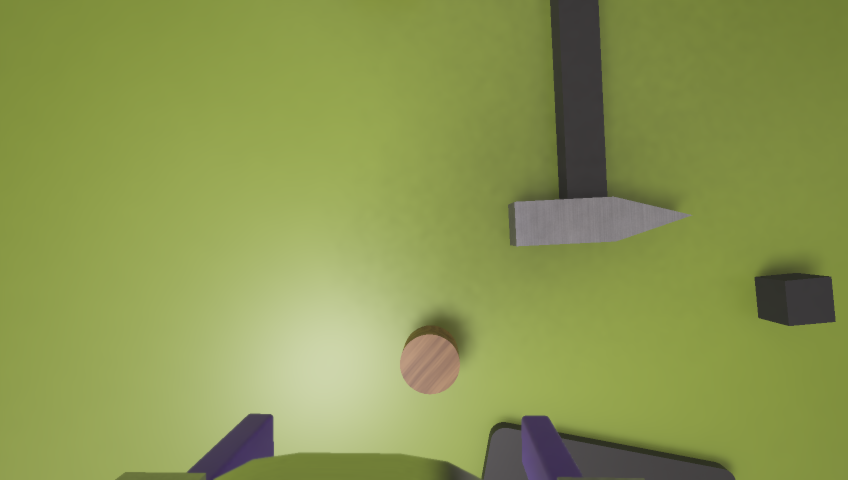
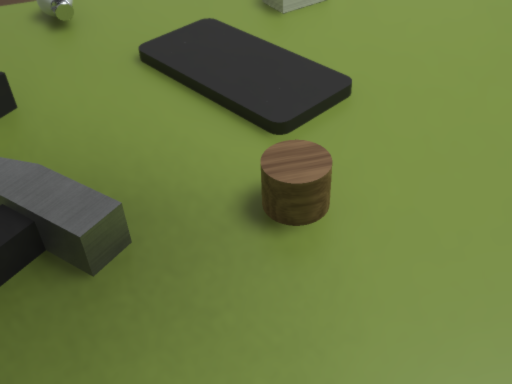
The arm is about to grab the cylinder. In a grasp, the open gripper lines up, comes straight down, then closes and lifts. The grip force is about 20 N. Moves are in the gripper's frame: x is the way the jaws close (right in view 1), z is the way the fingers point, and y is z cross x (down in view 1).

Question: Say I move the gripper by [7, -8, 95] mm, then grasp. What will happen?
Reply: The fingers miss it, and close on air.

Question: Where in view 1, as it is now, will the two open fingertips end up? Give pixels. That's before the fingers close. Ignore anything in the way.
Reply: [355, 339] and [503, 340]

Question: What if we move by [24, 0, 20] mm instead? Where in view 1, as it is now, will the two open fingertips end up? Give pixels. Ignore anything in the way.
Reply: [364, 411] and [581, 412]

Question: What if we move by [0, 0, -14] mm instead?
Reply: [257, 457] and [529, 460]

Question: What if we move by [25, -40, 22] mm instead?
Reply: [365, 296] and [581, 296]

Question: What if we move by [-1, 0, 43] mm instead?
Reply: [311, 389] and [500, 390]

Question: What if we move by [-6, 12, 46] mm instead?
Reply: [302, 415] and [487, 417]

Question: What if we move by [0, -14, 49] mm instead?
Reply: [317, 349] and [500, 350]

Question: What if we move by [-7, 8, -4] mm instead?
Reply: [247, 468] and [499, 471]
